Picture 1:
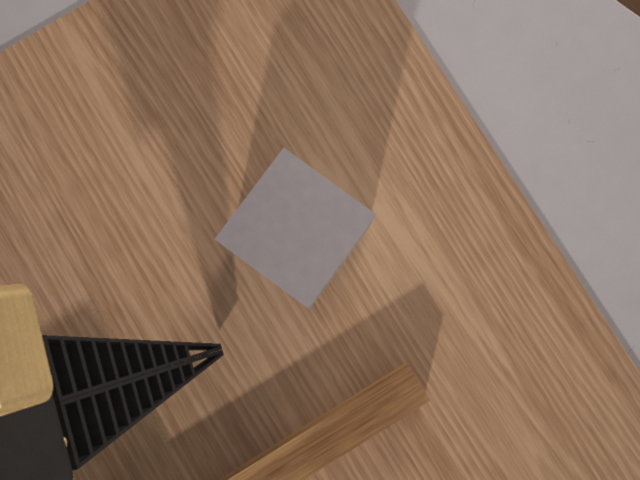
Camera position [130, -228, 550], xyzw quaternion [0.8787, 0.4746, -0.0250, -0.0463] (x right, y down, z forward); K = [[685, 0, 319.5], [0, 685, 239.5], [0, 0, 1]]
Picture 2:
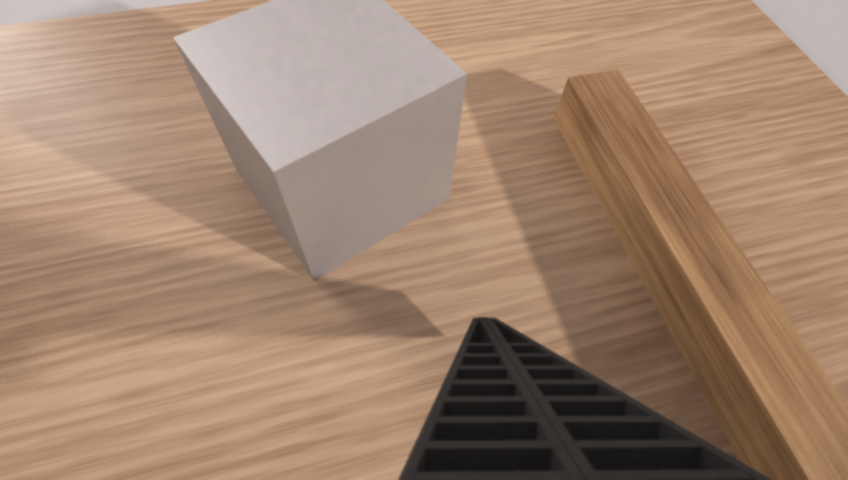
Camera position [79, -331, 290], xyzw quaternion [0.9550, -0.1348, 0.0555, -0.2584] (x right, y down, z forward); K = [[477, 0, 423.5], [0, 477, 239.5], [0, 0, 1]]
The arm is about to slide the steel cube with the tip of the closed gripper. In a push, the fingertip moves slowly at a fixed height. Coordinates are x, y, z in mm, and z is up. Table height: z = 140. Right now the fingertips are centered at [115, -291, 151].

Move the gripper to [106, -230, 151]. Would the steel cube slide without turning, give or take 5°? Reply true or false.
false
